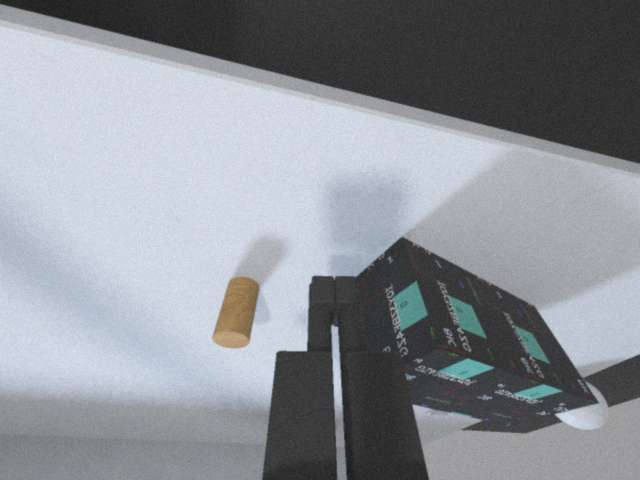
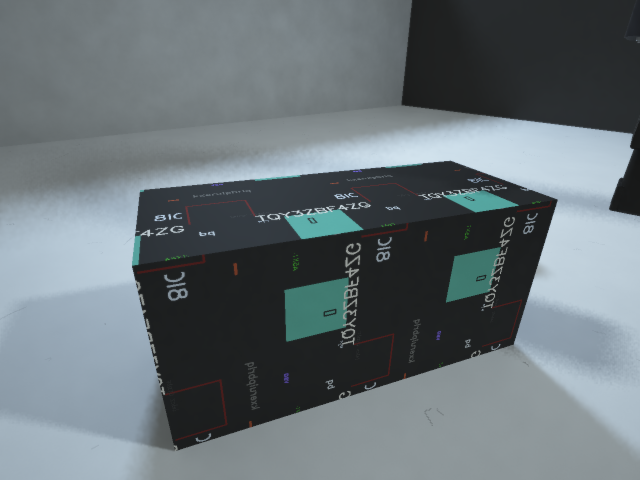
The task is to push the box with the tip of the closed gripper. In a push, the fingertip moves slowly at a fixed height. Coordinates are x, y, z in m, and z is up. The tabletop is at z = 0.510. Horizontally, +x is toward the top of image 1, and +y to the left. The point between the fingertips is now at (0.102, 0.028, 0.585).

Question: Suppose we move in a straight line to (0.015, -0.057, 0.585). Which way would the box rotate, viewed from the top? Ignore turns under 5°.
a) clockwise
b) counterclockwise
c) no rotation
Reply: c
